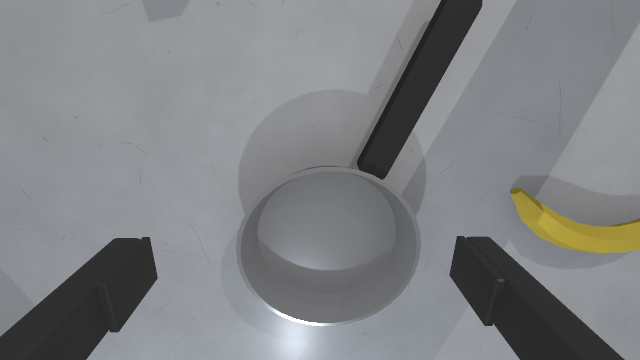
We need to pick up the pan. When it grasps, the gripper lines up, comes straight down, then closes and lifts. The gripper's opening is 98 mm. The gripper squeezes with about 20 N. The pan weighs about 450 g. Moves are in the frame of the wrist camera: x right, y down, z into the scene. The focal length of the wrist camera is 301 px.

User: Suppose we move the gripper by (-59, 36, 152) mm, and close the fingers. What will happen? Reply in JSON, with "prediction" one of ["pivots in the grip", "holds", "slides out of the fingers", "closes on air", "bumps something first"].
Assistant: {"prediction": "pivots in the grip"}
